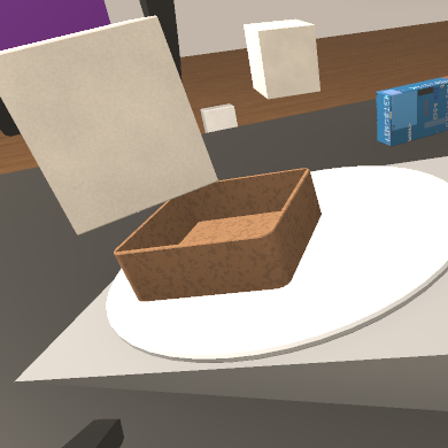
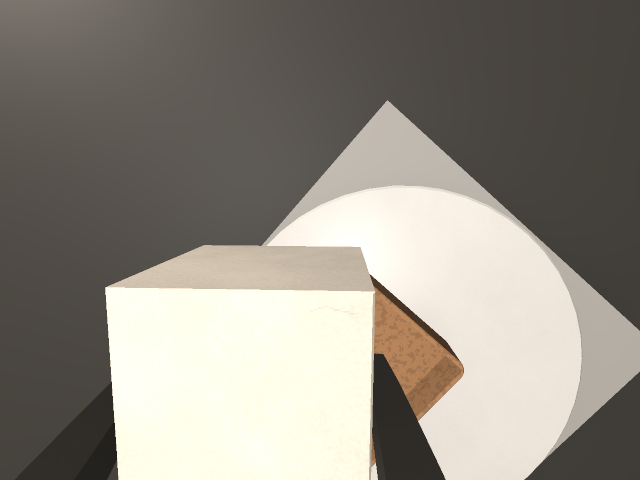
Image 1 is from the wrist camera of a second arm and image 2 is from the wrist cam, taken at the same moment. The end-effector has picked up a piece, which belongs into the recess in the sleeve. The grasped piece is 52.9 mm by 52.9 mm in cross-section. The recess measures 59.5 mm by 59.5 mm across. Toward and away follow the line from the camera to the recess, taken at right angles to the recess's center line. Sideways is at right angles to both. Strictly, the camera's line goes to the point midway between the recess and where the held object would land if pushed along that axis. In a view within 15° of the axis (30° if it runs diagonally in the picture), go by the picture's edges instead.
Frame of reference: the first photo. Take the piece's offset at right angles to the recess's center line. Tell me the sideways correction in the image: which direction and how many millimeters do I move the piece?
Right, 27.0 mm

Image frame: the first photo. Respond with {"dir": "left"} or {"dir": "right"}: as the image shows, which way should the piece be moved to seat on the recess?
{"dir": "right"}

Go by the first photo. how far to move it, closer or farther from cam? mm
closer, 20.6 mm
